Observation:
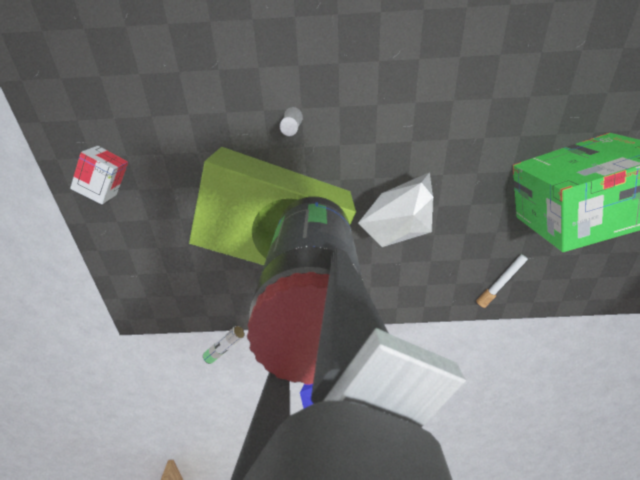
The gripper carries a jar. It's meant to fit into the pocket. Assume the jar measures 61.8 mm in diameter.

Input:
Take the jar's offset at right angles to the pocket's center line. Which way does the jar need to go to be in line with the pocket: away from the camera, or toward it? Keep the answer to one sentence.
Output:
It needs to go away from the camera.
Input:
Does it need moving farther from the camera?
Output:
Yes.
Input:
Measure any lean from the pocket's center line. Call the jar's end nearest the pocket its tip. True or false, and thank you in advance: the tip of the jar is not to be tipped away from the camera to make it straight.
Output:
True
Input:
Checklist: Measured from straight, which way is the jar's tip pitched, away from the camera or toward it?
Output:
The tip is pitched 5° away from the camera.
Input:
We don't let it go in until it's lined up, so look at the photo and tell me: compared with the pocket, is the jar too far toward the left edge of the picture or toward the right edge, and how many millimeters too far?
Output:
Toward the right edge, 20 mm
